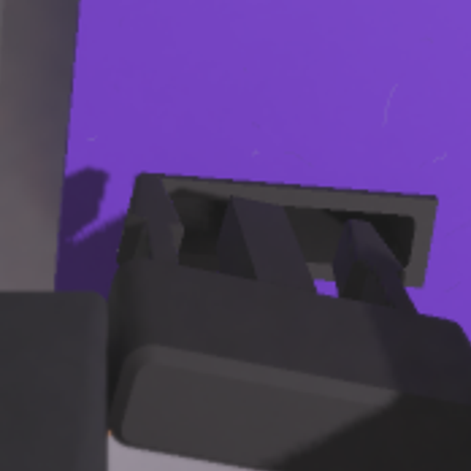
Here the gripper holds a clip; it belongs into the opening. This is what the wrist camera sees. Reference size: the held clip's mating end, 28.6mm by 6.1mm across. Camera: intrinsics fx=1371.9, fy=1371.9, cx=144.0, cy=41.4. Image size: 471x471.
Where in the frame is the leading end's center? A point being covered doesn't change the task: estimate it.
(248, 225)
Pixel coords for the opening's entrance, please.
(284, 233)
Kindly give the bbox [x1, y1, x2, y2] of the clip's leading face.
[122, 173, 372, 274]
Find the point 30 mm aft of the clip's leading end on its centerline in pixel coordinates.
(298, 373)
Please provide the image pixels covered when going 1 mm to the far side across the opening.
8.1
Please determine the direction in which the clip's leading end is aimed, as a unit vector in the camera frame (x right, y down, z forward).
[-0.07, -0.29, 0.95]
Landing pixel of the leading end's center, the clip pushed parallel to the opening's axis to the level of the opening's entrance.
(241, 195)
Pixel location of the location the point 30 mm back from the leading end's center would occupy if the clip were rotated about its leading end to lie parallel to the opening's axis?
(285, 374)
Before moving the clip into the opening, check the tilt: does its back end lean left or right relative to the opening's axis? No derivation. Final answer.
right
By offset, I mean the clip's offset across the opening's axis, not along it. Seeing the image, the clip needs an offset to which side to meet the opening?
The right
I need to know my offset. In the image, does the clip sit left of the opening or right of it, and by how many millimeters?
Left of it, 3.5 mm
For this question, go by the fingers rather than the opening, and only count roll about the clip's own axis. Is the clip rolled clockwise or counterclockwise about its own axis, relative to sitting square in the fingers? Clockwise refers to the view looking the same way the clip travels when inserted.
clockwise
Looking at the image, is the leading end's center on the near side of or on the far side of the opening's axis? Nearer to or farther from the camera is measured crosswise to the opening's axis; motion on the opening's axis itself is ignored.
near side
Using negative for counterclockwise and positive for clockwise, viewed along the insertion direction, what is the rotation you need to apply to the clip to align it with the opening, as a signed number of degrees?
-8°
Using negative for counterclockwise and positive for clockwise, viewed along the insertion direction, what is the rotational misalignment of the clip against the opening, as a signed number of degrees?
+8°
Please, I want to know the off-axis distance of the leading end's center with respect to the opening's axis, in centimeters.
0.68 cm
